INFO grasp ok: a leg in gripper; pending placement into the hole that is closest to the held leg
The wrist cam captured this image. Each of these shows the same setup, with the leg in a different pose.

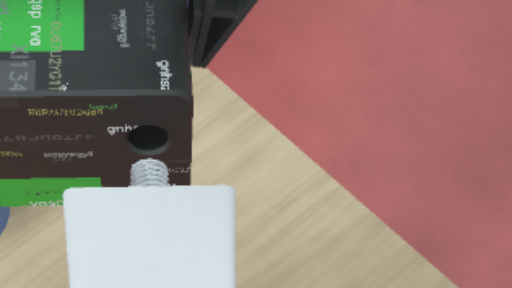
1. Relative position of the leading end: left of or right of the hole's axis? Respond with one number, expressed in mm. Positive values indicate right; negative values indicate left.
0.0
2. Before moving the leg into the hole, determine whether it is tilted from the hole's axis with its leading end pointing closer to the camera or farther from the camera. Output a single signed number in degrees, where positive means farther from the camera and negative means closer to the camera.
0.0
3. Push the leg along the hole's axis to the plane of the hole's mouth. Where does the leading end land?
(148, 140)

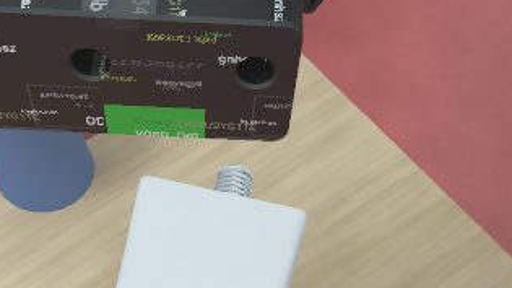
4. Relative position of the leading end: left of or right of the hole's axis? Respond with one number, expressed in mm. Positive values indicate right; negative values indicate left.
-3.7
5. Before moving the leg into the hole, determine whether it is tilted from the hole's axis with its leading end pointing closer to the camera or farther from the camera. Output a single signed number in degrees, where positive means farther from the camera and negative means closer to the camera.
0.3
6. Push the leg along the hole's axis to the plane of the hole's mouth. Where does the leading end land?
(239, 74)

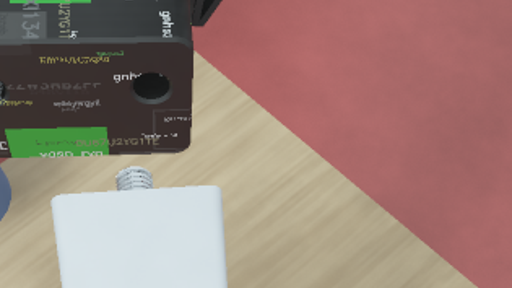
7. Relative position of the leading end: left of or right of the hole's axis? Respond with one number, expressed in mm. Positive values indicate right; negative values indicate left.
-4.9
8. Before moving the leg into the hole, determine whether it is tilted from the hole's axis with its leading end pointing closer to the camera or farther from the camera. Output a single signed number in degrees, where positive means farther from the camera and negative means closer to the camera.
1.8
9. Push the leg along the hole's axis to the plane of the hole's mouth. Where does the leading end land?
(130, 84)

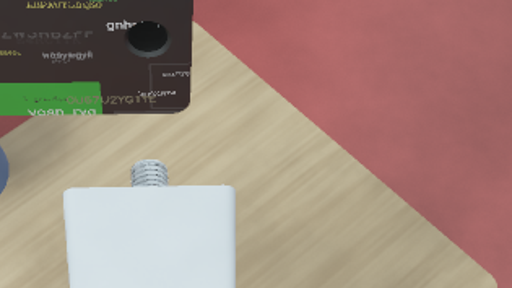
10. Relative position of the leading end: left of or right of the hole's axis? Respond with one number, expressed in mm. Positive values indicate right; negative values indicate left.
-0.7
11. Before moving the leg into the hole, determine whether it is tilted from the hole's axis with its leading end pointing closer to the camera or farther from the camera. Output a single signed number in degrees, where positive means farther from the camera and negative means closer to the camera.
0.0
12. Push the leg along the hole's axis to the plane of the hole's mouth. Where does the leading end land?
(145, 75)

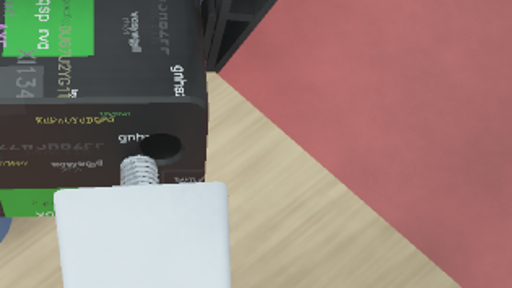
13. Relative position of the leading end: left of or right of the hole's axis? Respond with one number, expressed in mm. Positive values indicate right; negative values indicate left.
-4.8
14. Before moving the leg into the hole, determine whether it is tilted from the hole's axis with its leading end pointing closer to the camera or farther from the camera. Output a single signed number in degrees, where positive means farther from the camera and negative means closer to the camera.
-1.3
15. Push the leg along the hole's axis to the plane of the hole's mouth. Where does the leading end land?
(138, 163)

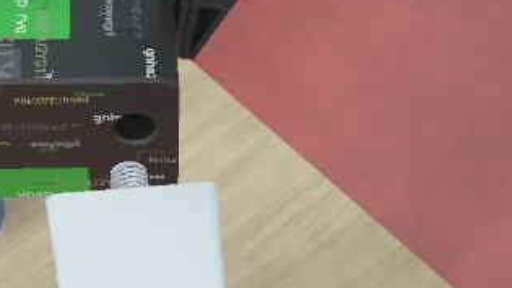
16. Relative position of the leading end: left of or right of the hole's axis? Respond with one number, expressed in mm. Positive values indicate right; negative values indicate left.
-1.6
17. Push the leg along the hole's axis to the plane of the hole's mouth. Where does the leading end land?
(127, 135)

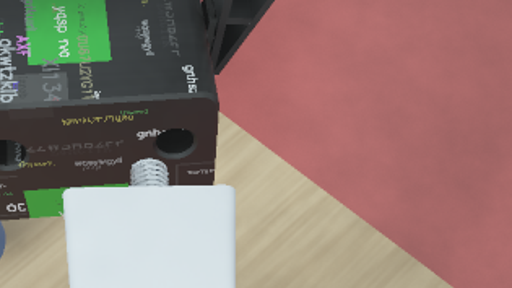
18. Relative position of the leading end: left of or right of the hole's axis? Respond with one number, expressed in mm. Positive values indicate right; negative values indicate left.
-6.4
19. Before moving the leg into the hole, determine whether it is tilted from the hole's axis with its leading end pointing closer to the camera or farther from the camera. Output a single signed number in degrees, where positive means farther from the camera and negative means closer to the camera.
-1.7
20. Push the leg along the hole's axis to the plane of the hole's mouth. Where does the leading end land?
(144, 130)

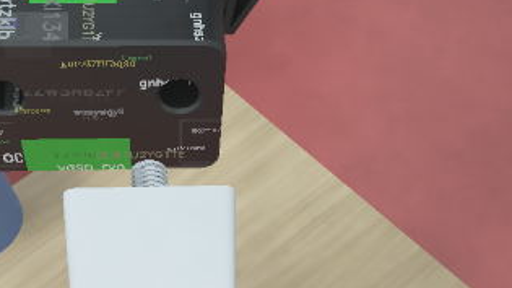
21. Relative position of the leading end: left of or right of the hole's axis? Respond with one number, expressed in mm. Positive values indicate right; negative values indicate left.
-7.3
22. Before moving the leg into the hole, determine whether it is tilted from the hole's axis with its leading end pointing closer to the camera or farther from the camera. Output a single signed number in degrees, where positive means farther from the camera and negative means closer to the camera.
-2.1
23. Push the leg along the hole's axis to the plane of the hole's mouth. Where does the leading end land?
(147, 119)
